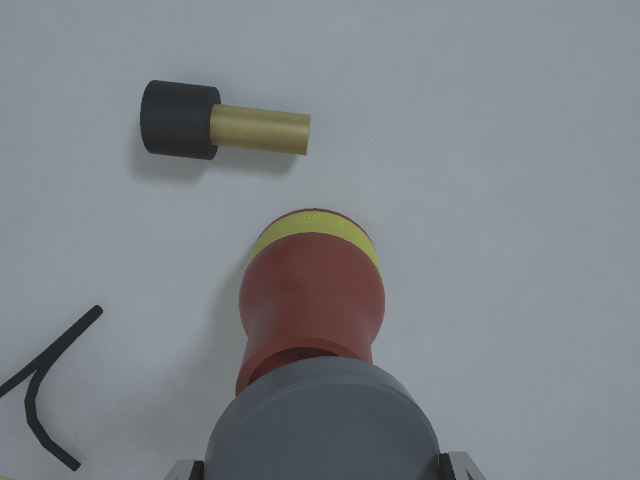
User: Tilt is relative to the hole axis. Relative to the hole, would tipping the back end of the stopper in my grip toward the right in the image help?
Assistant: No
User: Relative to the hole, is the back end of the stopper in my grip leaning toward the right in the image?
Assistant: Yes
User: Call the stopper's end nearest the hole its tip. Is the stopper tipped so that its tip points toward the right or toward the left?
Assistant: Its tip points toward the left.
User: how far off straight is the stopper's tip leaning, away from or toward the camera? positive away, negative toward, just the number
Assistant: +11°
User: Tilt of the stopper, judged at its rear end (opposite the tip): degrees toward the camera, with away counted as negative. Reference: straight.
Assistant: 11°
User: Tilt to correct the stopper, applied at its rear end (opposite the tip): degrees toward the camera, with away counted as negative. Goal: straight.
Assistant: -11°
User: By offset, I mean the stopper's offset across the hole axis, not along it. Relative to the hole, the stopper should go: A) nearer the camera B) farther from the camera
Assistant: B
